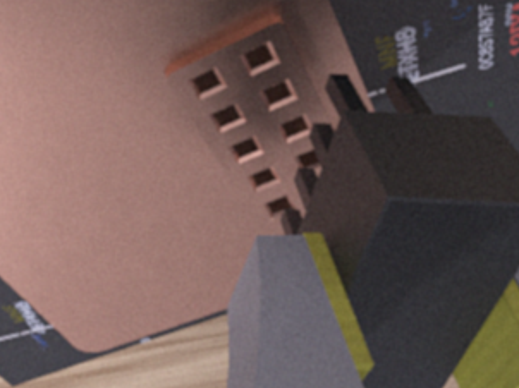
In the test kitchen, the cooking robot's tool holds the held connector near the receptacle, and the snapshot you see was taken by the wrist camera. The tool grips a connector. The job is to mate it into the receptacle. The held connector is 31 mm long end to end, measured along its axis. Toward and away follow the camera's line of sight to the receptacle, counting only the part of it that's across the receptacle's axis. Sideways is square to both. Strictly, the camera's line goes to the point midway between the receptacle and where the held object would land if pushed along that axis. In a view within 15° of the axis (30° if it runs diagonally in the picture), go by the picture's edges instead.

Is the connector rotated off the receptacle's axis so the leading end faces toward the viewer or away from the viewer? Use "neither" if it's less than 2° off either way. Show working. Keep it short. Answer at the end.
Leading end at [331, 175]
30 mm back along its center line: [399, 328]
If it were straight, that would be at [405, 345]
The difference has a component of 16.5 px toward the viewer
At about 4.32 px/mm, that's 16.5 / 4.32 = 3.8 mm
Its tail end leans asin(3.8 / 30) = 7° that way, so its leading end points away from the viewer
Answer: Away

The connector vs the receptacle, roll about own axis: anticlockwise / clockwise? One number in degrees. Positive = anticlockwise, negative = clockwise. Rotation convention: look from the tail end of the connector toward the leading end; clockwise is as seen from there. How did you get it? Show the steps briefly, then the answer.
Across its leading end, its midline runs from [295, 173] to [366, 177]
Matched to the receptacle, that would run from [296, 189] to [366, 161]
So it's rolled about 35° clockwise
Answer: -35

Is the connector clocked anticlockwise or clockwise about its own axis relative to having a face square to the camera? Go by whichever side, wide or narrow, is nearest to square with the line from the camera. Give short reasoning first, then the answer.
Across its leading end, its midline runs from [295, 173] to [366, 177]
Square to the camera, that would run from [296, 188] to [367, 161]
So it's rolled about 33° clockwise
Answer: Clockwise
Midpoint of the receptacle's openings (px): [270, 139]
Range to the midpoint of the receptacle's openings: 13.3 cm
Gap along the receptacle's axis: 9.3 mm
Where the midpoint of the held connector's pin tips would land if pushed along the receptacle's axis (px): [313, 134]
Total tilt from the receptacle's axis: 7°
